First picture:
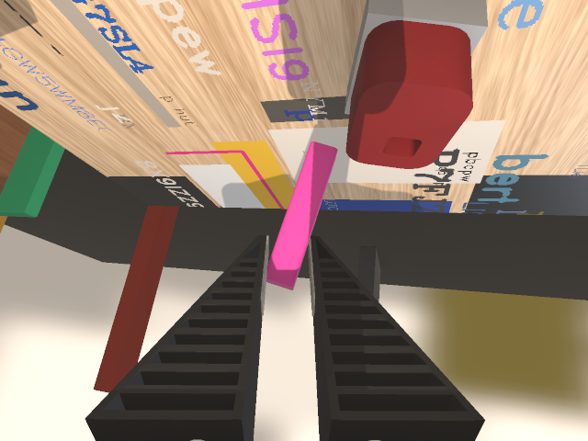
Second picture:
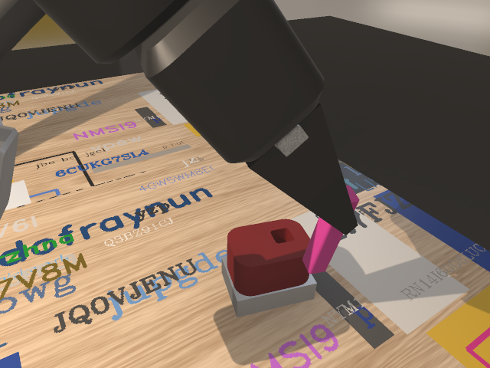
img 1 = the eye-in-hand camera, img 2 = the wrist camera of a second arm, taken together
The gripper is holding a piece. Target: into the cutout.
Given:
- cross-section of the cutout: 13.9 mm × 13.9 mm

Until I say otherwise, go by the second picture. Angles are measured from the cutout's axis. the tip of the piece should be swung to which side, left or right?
right

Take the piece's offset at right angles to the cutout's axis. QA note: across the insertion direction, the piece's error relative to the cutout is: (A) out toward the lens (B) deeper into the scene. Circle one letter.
A

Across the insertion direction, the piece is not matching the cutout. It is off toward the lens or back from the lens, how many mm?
Toward the lens, 24 mm.

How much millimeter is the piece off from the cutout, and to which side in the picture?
23 mm to the right

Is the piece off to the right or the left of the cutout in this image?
The right

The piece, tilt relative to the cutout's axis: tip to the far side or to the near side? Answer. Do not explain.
far side

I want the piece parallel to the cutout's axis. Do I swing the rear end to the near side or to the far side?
far side

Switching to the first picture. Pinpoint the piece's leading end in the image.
[323, 151]

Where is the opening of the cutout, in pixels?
[401, 147]

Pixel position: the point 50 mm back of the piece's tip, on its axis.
[288, 255]

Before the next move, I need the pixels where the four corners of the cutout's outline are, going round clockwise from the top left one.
[389, 136], [423, 140], [412, 157], [381, 153]

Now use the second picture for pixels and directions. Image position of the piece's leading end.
[314, 264]

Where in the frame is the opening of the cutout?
[282, 235]

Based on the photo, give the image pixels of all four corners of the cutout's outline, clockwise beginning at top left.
[269, 230], [287, 227], [295, 240], [276, 243]

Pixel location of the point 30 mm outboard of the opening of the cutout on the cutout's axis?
[286, 200]

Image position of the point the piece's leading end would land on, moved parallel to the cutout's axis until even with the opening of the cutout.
[313, 266]

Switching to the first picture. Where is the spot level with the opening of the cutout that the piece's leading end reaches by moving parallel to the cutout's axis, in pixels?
[323, 148]

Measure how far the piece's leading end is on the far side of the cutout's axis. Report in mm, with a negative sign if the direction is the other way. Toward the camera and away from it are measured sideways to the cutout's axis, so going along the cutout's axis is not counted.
4

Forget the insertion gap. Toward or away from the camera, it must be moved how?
Toward the camera

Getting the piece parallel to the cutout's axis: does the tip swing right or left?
left

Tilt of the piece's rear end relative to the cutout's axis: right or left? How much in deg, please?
left, 11°
